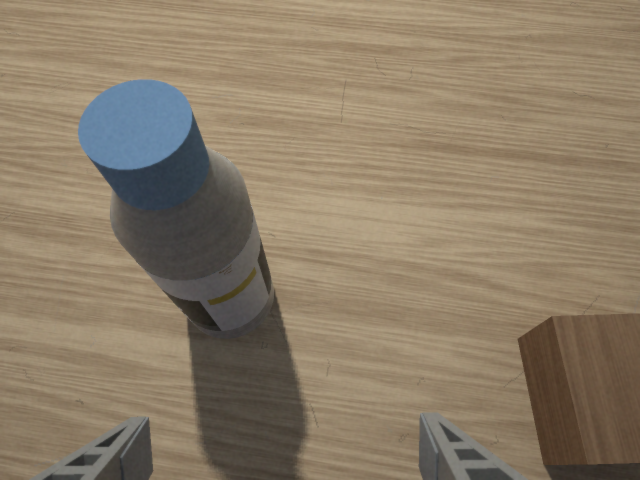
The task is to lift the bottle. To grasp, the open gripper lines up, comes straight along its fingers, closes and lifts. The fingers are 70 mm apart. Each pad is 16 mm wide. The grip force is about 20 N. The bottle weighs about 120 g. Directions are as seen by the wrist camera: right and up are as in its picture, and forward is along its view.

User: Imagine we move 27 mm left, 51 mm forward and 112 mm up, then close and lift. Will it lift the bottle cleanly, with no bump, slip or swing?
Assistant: No.
